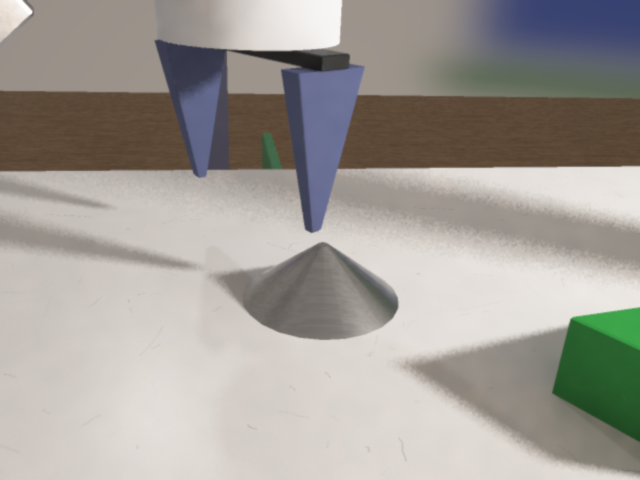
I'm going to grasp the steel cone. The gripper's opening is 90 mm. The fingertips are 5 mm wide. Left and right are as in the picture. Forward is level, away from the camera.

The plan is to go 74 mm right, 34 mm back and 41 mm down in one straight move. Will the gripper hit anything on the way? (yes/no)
yes
